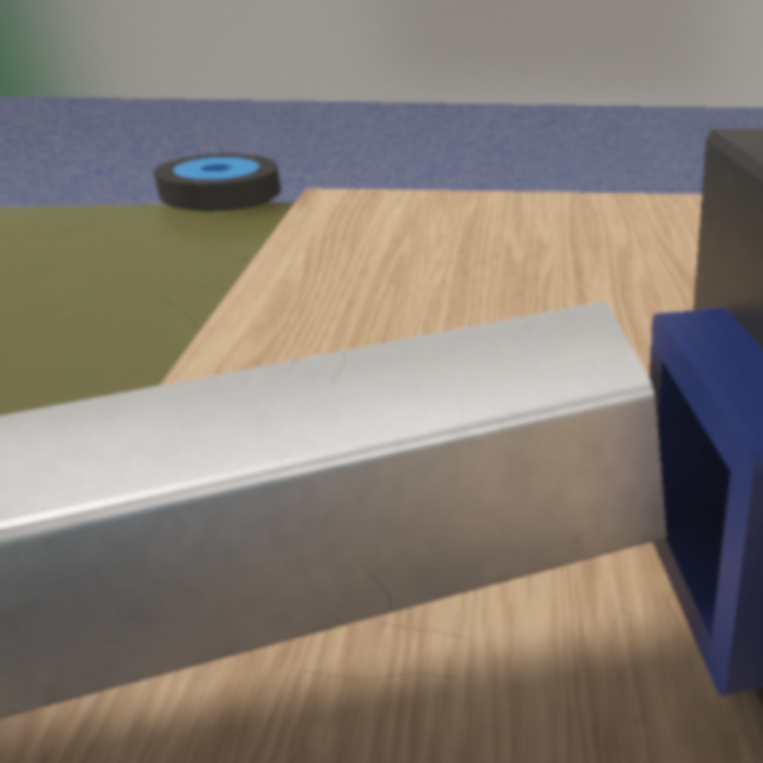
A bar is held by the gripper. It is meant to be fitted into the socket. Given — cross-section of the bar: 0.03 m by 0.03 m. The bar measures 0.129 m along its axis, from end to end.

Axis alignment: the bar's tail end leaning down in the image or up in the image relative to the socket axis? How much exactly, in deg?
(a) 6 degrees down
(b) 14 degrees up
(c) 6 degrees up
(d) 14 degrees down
a
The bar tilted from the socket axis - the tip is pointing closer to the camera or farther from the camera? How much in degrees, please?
closer, 5 degrees
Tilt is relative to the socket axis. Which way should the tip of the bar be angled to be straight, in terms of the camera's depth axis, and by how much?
Away from the camera, 5°
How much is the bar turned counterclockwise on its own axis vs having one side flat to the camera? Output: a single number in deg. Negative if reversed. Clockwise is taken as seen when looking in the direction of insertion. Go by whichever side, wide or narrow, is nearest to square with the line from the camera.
-36
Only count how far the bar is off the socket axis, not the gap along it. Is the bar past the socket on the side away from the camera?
Yes
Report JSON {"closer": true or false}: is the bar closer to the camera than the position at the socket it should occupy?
{"closer": false}
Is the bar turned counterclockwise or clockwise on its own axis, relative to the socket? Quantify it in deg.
clockwise, 1 degree
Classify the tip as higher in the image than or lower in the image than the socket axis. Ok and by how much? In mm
higher, 13 mm
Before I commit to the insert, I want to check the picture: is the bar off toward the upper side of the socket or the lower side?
It's off toward the upper side in the picture.
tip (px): (634, 416)
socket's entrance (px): (685, 494)
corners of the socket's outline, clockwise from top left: (661, 359), (731, 471), (711, 641), (652, 511)
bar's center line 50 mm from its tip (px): (309, 491)
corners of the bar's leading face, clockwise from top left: (603, 295), (653, 387), (666, 544), (620, 437)
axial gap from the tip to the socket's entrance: 4 mm
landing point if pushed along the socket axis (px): (655, 413)
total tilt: 7 degrees
